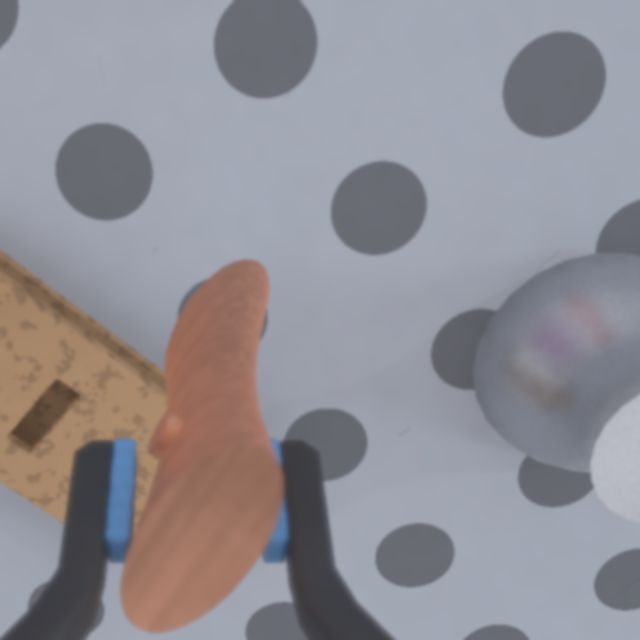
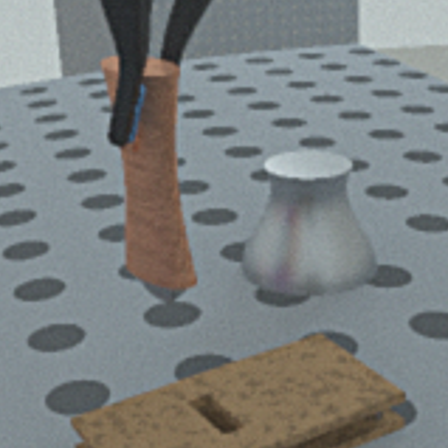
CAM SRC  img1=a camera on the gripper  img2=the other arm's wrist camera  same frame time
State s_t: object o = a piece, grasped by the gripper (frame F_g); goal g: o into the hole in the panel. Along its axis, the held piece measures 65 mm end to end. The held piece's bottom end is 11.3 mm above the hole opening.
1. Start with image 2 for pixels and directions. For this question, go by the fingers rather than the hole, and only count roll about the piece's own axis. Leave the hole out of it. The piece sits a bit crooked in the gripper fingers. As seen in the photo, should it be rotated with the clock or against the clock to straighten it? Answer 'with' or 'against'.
against
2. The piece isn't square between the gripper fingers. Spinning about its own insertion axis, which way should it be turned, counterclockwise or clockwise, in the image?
counterclockwise
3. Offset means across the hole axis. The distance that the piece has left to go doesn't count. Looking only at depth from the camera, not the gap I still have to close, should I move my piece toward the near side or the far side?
Toward the near side.
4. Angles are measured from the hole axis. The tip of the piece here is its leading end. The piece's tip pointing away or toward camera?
away
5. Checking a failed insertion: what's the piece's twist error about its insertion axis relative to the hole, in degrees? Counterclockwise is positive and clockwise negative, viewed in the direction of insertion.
11°
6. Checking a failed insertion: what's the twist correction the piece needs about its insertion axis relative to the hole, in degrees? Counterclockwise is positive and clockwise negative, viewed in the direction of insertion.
-11°
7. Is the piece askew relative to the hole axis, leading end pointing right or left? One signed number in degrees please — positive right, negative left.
1
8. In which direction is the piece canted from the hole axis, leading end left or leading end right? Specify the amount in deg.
1 degree right
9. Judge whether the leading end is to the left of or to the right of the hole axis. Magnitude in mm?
11 mm left
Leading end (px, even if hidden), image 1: (217, 311)
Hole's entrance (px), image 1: (42, 417)
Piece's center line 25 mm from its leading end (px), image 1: (212, 375)
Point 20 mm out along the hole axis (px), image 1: (24, 472)
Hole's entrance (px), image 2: (215, 413)
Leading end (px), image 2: (163, 297)
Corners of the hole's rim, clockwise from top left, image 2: (187, 401), (208, 393), (245, 426), (223, 434)
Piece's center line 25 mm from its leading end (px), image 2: (154, 213)
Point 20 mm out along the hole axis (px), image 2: (211, 340)
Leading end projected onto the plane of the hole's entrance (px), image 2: (166, 334)
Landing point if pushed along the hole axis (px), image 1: (215, 288)
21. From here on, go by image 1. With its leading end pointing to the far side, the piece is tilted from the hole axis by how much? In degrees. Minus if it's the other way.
-1
